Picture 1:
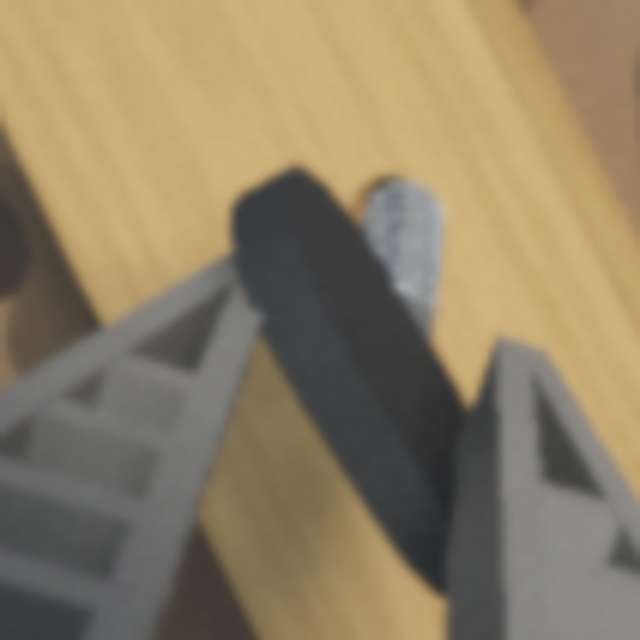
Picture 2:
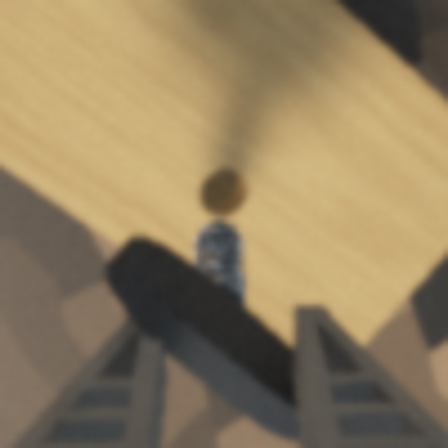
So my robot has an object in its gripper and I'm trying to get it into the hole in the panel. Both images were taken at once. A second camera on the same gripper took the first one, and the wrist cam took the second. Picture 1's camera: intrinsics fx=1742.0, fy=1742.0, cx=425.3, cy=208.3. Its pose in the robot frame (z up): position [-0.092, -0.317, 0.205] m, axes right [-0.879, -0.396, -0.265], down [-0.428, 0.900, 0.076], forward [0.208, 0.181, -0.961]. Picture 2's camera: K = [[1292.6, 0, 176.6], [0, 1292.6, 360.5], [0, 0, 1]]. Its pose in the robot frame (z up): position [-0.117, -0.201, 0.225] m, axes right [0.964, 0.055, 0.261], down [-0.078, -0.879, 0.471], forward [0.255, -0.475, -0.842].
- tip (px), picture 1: (405, 218)
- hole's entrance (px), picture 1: (389, 216)
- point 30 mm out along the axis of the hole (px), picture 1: (295, 243)
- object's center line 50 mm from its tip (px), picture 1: (373, 425)
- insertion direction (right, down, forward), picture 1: [0.26, -0.08, 0.96]
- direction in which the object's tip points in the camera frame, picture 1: [0.03, -0.29, 0.96]
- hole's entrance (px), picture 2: (223, 192)
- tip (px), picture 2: (219, 242)
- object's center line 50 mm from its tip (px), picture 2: (219, 358)
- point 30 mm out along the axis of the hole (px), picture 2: (281, 264)
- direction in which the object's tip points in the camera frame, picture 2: [0.03, -0.38, 0.92]
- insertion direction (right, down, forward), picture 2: [-0.26, -0.47, 0.84]
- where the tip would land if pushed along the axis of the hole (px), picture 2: (196, 211)
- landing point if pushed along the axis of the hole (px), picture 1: (439, 207)
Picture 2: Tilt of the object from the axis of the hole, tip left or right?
right
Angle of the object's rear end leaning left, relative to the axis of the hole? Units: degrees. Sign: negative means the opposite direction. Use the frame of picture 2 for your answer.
+17
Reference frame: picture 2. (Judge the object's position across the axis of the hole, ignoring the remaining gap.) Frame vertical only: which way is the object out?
Toward the bottom
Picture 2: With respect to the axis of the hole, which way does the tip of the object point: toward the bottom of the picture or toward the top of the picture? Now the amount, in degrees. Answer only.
down, 7°
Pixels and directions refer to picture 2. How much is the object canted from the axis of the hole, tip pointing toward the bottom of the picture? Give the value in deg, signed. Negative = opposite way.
+7
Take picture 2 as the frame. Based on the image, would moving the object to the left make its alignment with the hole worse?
Yes
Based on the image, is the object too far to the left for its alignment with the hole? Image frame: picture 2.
Yes
